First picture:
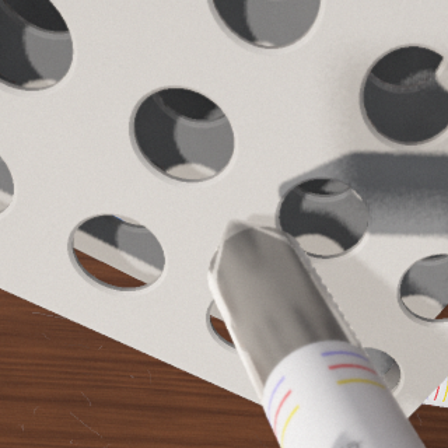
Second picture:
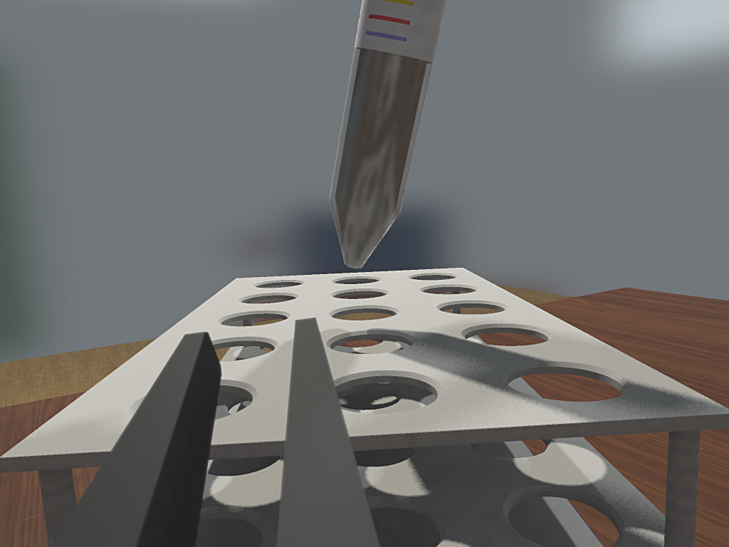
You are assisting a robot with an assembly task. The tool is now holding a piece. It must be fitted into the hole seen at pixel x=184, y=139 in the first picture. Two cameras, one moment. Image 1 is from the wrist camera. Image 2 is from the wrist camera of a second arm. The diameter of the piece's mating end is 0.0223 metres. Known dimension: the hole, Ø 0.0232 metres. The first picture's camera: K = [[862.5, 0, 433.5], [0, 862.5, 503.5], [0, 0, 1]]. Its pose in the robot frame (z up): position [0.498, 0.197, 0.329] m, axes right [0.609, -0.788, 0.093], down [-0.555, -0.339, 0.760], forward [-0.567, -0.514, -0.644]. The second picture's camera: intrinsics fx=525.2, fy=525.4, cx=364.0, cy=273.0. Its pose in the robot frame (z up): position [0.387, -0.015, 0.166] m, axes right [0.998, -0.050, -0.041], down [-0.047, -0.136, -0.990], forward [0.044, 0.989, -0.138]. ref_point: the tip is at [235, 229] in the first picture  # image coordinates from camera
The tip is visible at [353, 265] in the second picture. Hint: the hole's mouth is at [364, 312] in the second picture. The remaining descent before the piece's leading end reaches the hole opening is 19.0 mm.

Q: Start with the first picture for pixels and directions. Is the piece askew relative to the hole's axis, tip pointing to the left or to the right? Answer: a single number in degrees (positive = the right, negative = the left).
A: -17
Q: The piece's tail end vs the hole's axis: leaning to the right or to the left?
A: Right
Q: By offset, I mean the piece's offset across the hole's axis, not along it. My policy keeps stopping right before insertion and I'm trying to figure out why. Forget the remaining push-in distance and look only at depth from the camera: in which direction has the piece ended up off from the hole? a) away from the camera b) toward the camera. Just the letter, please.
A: a
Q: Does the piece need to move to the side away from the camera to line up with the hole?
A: No
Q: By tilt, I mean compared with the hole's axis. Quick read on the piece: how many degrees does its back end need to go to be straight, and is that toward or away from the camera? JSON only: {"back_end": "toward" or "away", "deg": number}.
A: {"back_end": "away", "deg": 8}
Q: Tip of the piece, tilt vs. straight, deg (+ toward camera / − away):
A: -8°
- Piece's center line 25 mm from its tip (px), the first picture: [265, 285]
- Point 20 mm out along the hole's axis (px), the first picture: [176, 183]
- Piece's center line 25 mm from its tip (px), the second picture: [368, 189]
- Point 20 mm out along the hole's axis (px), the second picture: [361, 256]
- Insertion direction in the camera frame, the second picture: [0.04, 0.99, 0.14]
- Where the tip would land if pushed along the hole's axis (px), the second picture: [355, 323]
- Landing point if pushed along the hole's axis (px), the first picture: [239, 187]
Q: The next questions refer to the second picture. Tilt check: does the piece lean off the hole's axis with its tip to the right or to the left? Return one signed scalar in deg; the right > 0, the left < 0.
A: -13
